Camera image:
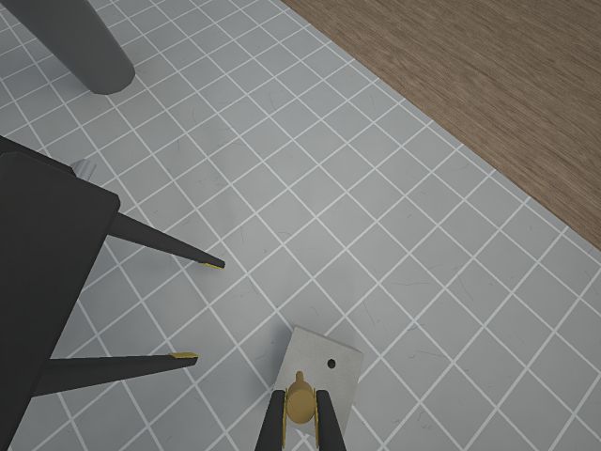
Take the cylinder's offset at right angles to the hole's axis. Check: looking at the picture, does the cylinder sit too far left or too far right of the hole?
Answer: Too far left
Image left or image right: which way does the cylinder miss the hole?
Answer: Image left
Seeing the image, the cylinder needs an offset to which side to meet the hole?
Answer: The right
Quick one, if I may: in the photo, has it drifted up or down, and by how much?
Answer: Down, 1.8 mm
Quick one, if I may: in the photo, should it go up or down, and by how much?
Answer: Up, 1.8 mm
